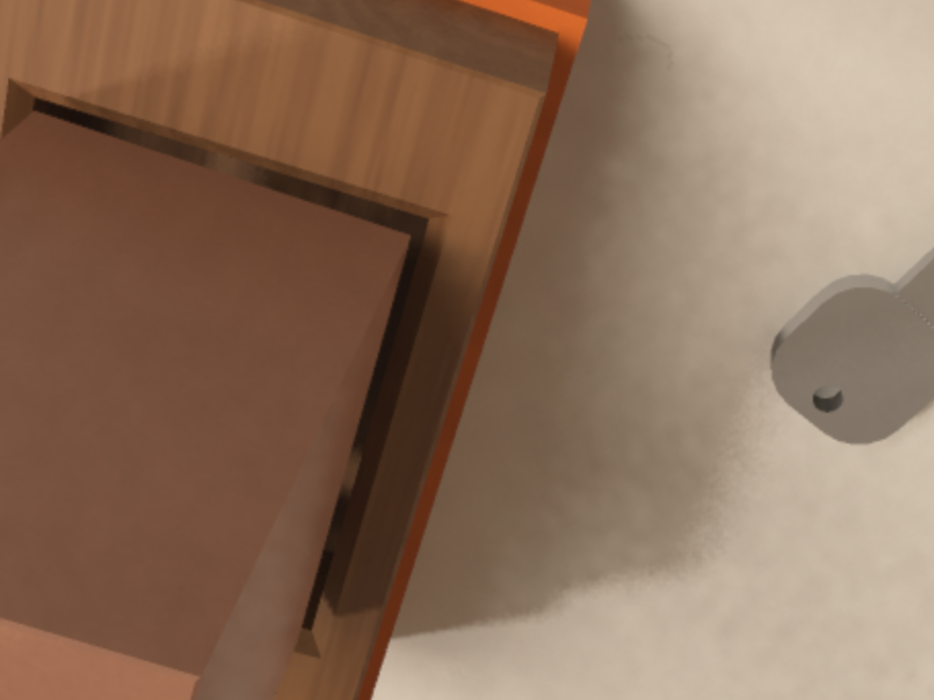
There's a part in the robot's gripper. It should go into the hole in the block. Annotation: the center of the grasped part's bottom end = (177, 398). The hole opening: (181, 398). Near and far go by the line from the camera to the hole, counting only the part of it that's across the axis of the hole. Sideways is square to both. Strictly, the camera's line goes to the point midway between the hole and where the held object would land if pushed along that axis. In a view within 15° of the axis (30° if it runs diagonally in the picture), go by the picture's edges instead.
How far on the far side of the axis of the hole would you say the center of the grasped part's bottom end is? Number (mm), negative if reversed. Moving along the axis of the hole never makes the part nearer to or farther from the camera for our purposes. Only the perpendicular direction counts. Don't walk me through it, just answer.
-1.3

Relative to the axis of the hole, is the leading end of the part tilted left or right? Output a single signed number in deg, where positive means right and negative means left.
3

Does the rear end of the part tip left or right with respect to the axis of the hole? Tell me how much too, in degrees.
3° left

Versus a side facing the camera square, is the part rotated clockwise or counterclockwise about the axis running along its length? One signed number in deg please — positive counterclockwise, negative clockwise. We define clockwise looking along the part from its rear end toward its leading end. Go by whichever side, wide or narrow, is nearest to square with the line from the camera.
17
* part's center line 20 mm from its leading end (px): (110, 503)
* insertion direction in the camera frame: [0.01, -0.52, 0.85]
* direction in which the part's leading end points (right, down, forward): [0.06, -0.51, 0.86]
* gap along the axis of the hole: 2.2 mm
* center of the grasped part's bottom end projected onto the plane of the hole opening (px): (183, 388)
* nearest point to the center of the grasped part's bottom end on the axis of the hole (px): (175, 409)
